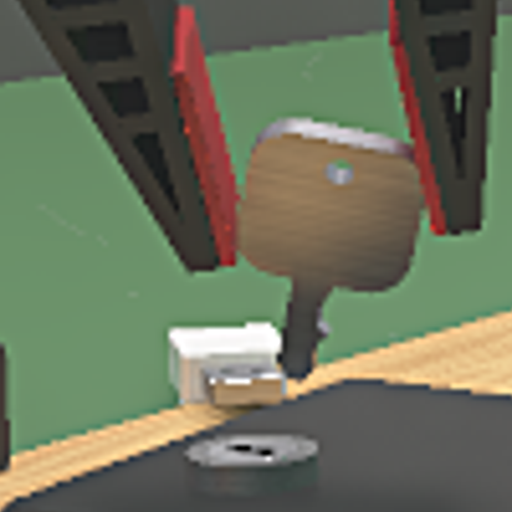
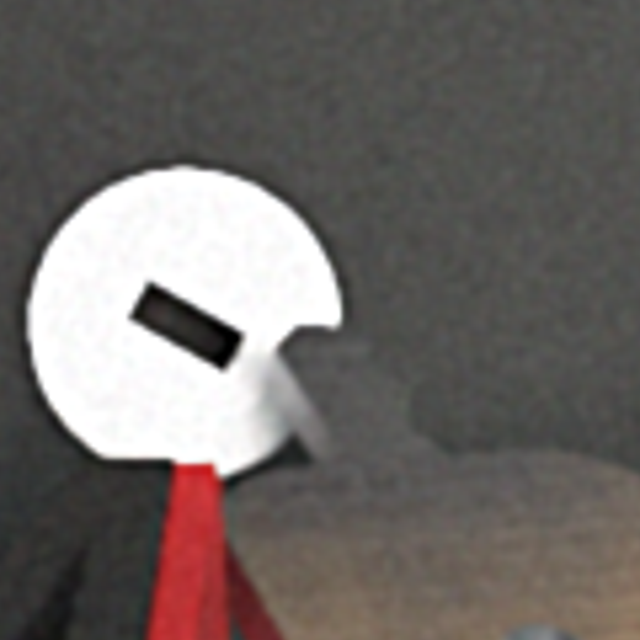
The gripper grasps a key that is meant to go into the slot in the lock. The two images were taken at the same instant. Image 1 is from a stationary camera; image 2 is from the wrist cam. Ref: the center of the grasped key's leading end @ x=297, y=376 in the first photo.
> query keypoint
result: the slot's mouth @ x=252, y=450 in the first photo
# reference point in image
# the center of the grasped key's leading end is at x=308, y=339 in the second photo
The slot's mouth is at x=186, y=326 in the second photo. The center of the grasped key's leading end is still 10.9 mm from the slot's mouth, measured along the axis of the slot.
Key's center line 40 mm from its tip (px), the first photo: x=344, y=151
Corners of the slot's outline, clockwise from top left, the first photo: x=224, y=450, x=238, y=445, x=281, y=450, x=267, y=455
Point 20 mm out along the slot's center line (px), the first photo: x=248, y=314
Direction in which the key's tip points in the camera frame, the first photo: [-0.28, 0.80, 0.53]
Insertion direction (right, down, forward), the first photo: [-0.01, 0.98, 0.18]
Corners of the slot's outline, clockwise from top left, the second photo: x=146, y=272, x=252, y=331, x=225, y=379, x=120, y=320
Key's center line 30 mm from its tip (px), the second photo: x=484, y=598
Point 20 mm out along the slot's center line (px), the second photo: x=202, y=339
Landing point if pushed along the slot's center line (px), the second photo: x=294, y=332
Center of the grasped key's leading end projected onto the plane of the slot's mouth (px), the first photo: x=299, y=450
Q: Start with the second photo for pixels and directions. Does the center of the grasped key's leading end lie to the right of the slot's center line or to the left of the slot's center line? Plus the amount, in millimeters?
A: Right, 7 mm
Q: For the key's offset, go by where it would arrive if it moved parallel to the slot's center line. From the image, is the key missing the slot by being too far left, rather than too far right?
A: No
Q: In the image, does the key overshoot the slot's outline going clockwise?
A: No.
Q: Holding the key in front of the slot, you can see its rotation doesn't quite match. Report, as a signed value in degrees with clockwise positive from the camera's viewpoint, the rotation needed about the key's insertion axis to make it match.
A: +29 degrees
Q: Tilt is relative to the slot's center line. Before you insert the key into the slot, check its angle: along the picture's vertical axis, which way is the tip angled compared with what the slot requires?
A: Up
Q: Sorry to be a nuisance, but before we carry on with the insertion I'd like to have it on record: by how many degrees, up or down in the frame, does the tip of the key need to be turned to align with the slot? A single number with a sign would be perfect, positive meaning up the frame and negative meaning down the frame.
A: -24°
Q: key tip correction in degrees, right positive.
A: 13
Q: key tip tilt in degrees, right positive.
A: -13
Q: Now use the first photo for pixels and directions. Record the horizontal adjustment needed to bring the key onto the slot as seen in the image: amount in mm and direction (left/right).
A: 6 mm left
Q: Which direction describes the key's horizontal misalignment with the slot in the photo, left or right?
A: Right
